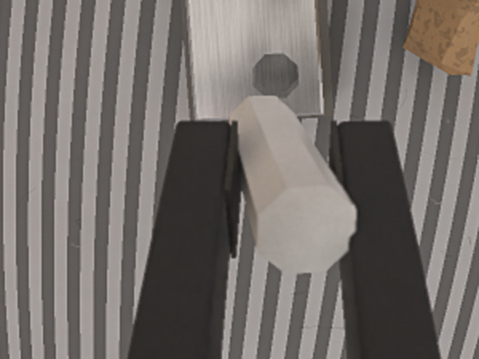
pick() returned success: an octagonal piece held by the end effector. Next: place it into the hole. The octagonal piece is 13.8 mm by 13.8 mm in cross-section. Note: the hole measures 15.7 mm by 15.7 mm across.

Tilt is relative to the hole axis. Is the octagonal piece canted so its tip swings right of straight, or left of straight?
Left

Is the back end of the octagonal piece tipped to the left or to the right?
right

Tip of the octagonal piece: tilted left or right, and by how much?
Left by 9°

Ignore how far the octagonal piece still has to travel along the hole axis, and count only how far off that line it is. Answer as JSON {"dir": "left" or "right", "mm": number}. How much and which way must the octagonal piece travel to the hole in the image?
{"dir": "right", "mm": 1.6}

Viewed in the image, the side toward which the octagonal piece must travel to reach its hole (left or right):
Right

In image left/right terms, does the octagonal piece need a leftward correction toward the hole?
No

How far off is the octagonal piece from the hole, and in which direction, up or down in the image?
1.1 mm up

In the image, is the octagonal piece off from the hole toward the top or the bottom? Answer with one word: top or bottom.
top

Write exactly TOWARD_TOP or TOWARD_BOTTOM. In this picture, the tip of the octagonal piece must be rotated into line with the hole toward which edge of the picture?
TOWARD_BOTTOM

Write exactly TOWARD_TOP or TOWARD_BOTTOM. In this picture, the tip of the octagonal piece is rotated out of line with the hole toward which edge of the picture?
TOWARD_TOP

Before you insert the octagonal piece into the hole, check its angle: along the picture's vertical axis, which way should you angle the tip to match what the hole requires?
Down
